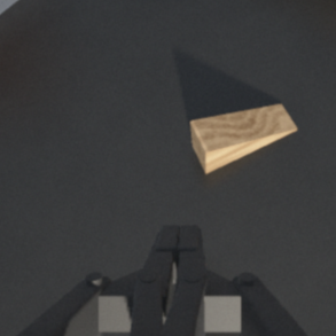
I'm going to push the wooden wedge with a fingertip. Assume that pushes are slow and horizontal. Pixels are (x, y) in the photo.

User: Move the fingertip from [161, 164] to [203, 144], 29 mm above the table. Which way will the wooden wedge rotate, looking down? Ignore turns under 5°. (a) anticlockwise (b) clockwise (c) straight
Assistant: c
